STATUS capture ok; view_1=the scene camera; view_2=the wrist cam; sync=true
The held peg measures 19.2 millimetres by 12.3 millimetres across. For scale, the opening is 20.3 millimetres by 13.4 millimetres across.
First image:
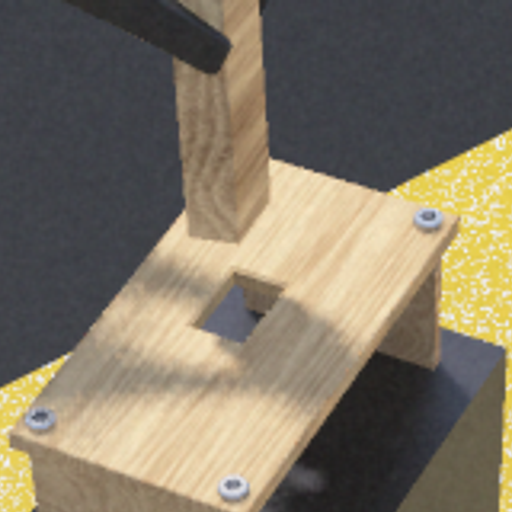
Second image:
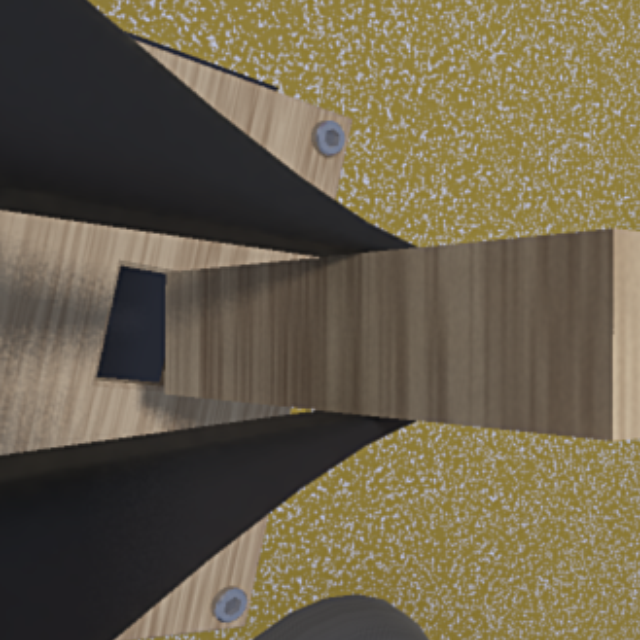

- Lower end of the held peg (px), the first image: (229, 218)
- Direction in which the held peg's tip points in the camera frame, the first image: [0.11, 0.70, 0.70]
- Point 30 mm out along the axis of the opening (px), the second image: (239, 358)
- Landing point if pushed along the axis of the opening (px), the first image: (234, 294)
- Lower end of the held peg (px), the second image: (204, 333)
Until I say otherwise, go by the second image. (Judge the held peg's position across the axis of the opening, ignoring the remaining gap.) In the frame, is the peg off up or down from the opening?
up
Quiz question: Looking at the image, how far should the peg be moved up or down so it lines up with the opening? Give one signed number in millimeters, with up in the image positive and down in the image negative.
-2.1 mm
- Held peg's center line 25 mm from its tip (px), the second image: (280, 333)
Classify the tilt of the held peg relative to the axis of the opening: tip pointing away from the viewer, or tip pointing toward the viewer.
Away
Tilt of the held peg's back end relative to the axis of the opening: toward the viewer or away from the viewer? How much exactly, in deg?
7 deg toward
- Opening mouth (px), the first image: (237, 304)
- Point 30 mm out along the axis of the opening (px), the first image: (232, 201)
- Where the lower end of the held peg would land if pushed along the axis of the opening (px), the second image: (138, 312)
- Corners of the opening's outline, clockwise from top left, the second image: (122, 265), (195, 278), (172, 387), (97, 381)
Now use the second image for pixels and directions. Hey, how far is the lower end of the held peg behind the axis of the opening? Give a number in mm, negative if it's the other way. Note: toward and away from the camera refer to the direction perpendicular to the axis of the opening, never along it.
-2.7
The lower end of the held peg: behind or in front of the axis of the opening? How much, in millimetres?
2.7 mm in front
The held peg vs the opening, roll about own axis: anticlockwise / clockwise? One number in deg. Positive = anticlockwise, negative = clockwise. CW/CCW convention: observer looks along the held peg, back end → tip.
7
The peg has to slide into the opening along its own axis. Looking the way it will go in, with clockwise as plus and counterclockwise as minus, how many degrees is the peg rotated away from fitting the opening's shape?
-7°
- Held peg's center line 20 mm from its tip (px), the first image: (224, 137)
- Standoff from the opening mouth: 22.3 mm
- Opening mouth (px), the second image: (148, 328)
